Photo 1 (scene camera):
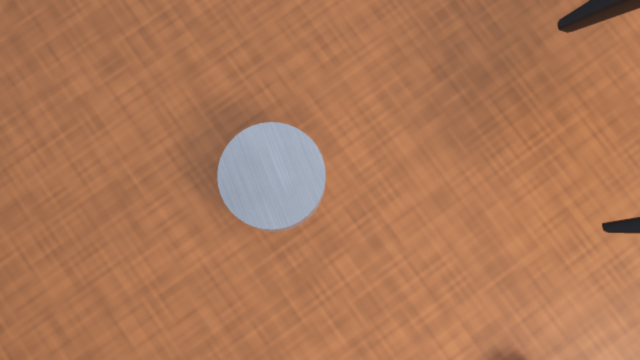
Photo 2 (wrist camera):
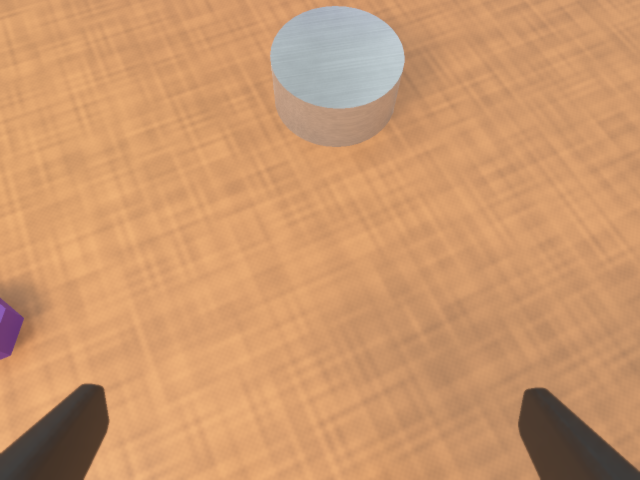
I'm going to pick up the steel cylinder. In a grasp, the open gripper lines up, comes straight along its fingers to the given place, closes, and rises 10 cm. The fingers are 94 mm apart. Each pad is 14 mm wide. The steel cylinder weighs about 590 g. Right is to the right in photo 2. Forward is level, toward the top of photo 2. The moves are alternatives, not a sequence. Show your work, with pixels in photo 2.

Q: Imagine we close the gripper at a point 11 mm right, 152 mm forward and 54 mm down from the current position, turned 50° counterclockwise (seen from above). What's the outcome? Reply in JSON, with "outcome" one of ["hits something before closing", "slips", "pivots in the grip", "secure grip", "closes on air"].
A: Open fingertips: [267, 130] and [402, 8]
Their height above the table: 23 mm
Way in: clear.
The fingers overlap it by 14 mm from their tips.
Width at the pads: 58 mm
Once gripped, the pads press on it head-on.
Weight: about 590 g
Center of mass: [336, 76]
The pads can hold that.
Answer: {"outcome": "secure grip"}

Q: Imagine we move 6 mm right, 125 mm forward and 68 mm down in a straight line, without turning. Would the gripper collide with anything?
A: Path of the gripper's tip: [314, 406] to [329, 132]
Height above the table: 77 mm to 9 mm
Nothing is in the way.
Answer: No

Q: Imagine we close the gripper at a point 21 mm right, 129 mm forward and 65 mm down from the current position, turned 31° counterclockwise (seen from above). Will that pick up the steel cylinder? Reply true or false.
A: Open fingertips: [269, 167] and [446, 80]
Their height above the table: 12 mm
Way in: clear.
The fingers overlap it by 11 mm from their tips.
They meet a corner or a slope.
That's too steep for friction to hold.
Answer: false
